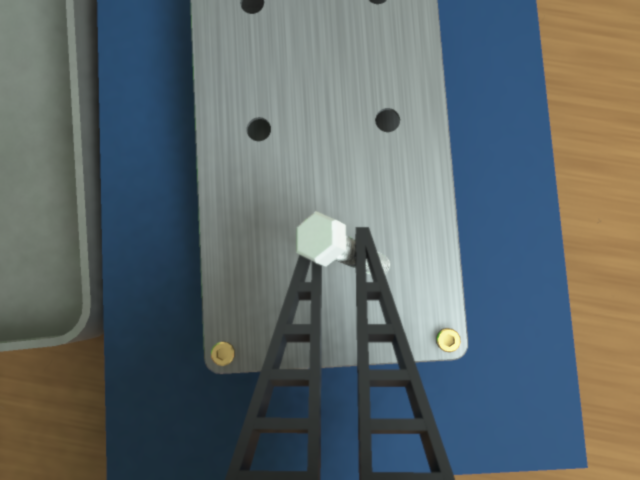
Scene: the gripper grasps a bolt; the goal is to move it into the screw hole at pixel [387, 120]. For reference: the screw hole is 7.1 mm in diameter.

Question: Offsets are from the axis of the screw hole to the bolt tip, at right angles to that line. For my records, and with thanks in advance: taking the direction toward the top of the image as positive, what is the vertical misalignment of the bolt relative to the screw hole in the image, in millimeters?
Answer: -41.5 mm
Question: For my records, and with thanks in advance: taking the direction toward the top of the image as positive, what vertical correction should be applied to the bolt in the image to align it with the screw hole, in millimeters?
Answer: +41.5 mm
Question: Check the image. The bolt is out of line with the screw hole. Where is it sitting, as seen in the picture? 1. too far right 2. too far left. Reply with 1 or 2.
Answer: 2
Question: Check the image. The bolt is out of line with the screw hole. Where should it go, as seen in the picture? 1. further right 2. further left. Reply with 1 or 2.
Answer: 1
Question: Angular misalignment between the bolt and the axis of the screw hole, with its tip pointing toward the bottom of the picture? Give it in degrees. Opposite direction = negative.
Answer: 9
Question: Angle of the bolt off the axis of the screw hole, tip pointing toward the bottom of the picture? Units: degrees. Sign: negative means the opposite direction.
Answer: 9
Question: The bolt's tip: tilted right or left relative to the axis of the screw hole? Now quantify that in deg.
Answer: 28° right
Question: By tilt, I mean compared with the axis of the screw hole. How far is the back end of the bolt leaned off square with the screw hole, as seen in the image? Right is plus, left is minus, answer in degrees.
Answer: -28°
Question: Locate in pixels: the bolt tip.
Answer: (379, 265)
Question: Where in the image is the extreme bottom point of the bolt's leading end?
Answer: (378, 277)
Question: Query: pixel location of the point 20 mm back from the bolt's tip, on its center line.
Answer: (341, 248)
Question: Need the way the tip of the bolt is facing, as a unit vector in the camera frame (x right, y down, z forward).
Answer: [0.50, 0.24, 0.83]
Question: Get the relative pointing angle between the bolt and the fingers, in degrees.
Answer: 83
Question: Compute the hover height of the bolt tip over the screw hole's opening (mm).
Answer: 14.2
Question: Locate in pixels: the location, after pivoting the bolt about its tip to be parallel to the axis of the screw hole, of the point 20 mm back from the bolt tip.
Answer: (386, 261)
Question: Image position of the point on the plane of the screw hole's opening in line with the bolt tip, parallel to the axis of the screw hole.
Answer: (375, 267)
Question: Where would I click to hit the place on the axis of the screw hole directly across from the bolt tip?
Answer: (392, 102)
